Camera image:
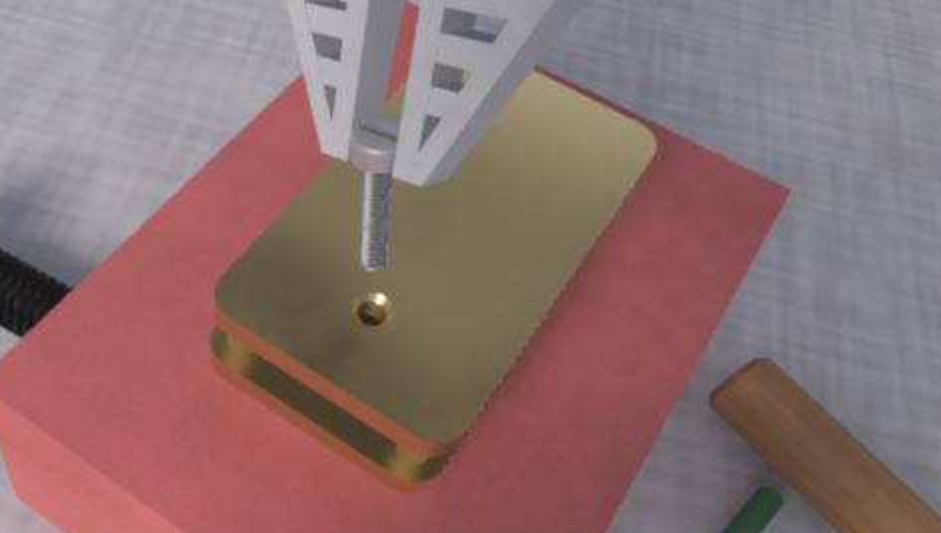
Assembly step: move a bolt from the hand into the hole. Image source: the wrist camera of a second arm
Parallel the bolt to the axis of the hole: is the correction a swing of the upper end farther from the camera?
no
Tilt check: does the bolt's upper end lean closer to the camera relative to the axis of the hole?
no
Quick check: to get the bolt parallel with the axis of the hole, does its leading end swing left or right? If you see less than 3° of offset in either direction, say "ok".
left
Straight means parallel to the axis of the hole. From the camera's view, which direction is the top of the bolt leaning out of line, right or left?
Left
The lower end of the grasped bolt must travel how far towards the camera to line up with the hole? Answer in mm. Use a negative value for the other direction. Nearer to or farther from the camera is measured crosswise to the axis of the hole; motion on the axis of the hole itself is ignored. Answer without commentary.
0.5
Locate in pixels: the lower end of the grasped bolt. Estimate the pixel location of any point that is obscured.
(372,261)
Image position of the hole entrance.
(373,310)
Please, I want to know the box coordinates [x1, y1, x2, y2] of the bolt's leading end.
[359, 252, 386, 271]
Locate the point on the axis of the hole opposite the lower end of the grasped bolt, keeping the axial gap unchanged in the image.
(387,269)
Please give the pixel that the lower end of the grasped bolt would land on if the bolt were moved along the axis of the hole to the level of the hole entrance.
(359,302)
